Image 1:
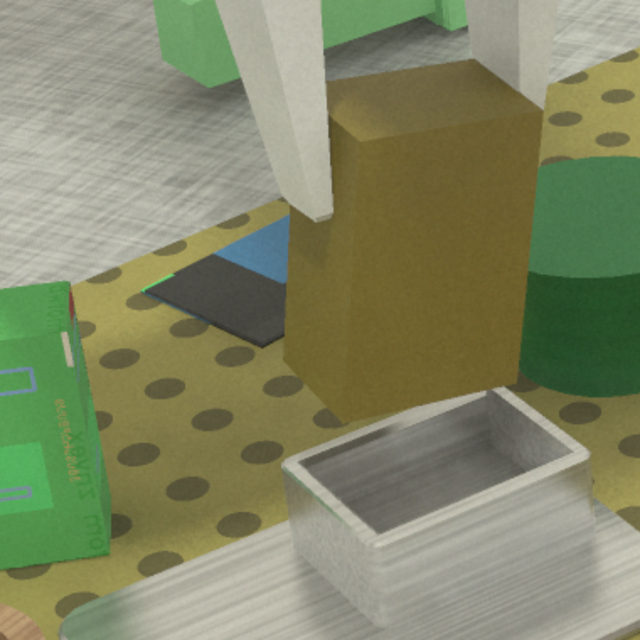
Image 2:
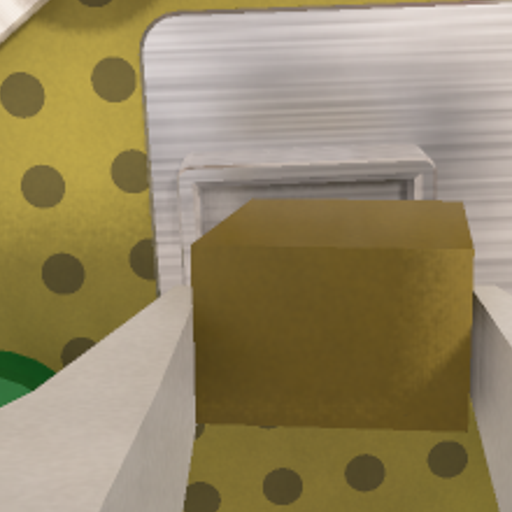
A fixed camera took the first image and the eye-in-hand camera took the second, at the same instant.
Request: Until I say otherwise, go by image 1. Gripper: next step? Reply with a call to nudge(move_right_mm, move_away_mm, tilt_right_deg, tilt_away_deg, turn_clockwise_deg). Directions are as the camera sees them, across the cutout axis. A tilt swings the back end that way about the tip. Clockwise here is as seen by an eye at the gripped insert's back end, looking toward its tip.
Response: nudge(3.7, 4.9, -9, 0, -2)
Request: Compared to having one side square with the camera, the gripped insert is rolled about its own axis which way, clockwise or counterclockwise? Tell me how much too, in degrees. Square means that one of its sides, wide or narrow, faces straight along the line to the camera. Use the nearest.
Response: 31° counterclockwise
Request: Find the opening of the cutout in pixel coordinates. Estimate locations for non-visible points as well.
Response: [434, 457]
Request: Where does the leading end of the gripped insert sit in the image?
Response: [400, 372]
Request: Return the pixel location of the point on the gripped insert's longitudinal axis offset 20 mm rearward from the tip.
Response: [408, 249]
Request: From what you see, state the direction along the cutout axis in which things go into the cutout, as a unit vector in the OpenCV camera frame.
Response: [0.06, 0.86, 0.50]
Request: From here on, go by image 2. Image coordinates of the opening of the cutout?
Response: [309, 258]
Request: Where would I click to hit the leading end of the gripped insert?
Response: [355, 268]
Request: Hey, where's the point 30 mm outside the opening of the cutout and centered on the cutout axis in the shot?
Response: [320, 312]
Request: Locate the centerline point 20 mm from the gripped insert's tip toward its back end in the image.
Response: [345, 296]
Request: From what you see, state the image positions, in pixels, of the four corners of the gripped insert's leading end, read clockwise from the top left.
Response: [252, 198], [462, 200], [458, 338], [253, 333]
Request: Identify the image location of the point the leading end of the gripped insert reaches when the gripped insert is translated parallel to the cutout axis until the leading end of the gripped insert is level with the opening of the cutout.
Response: [345, 239]
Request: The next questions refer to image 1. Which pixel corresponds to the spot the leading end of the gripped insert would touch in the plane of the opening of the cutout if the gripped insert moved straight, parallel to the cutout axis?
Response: [412, 477]
